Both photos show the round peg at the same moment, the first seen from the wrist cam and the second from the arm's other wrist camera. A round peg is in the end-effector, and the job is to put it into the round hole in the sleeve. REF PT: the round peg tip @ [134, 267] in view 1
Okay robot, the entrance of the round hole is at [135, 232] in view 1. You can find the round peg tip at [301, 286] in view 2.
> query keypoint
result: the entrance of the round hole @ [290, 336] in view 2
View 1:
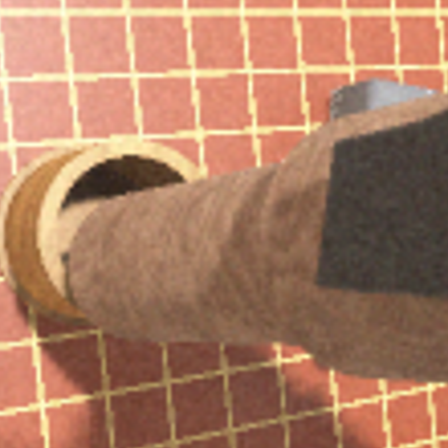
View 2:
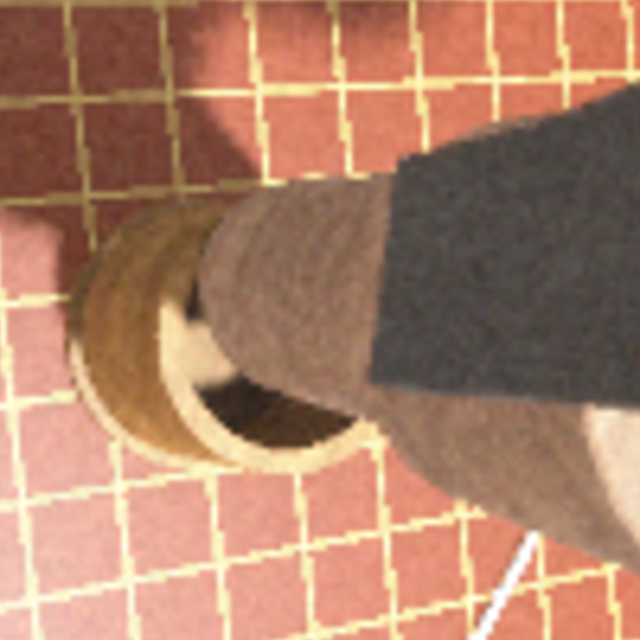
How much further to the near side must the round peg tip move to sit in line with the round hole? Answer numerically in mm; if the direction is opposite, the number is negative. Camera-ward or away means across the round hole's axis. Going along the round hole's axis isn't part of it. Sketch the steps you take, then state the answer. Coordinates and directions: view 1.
View 1: leading end at [134, 267], round hole at [135, 232]
View 2: leading end at [301, 286], round hole at [290, 336]
Let g be the gap along the axis, d the offset away from view 1's camera, and s the offset downward in view 1
s ≈ 7.3 mm
In view 1 it looks -0.3 mm out along the axis: 0.3 g + 0.95 d - 0.05 s = -0.3
In view 2 it looks 1.3 mm out along the axis: 0.41 g - 0.91 d - 0.02 s = 1.3
Solving: g = 2.2 mm, d = -0.6 mm
=> -0.6
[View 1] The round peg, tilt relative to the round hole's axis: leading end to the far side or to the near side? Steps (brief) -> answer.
If it were straight, the round peg would be seen about 17° from end-on
It's seen about 25° from end-on
Its back end leans 25 - 17 = 8° to the far side, so its leading end points to the near side
=> near side
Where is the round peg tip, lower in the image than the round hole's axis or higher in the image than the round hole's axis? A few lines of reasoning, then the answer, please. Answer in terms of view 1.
Leading end at [134, 267], round hole at [135, 232]
Gap along the axis ≈ 2.1 mm
Pushed straight in, it lands at [131, 267]
Its miss has a component of 34.3 px toward the bottom of the picture
Scale that way ≈ 4.67 px/mm
Offset = 34.3 / 4.67 = 7.3 mm
=> lower
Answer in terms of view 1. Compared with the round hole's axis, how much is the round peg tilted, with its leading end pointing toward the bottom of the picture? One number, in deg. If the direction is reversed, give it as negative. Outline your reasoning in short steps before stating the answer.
Leading end at [134, 267]
50 mm back along its center line: [259, 256]
If it were straight, that would be at [224, 272]
The difference has a component of 15.8 px toward the top of the picture
At about 5.73 px/mm, that's 15.8 / 5.73 = 2.8 mm
Its back end leans asin(2.8 / 50) = 3° that way, so its leading end points toward the bottom of the picture
=> 3
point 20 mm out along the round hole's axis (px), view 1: [166, 231]
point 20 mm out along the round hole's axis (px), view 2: [351, 338]
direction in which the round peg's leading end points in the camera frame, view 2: [-0.40, -0.06, 0.91]
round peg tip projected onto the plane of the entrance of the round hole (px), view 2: [295, 286]
